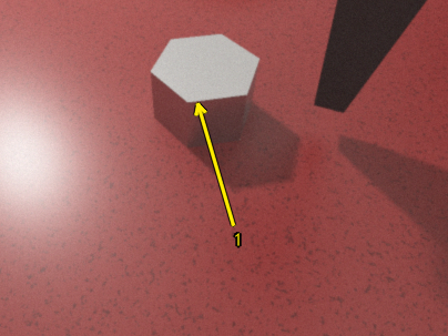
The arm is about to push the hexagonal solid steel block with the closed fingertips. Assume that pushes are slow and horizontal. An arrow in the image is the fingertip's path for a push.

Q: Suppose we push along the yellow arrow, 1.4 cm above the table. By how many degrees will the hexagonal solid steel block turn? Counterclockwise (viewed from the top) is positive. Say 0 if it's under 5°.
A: -23
